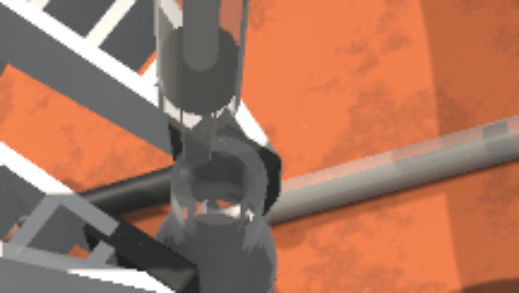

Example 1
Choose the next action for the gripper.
Tilt the held part's rear end 4° to the near side, pivoting on its tip. Shift the held part 3.3 mm right and 3.6 mm to the near side. Then push it straight in.
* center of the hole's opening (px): (219, 179)
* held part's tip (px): (197, 154)
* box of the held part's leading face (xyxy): [183, 141, 211, 167]
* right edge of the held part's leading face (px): (211, 155)
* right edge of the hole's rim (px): (250, 181)
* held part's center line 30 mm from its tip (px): (200, 33)
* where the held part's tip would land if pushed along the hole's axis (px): (197, 155)
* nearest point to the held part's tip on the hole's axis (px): (219, 178)
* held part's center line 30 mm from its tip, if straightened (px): (200, 49)
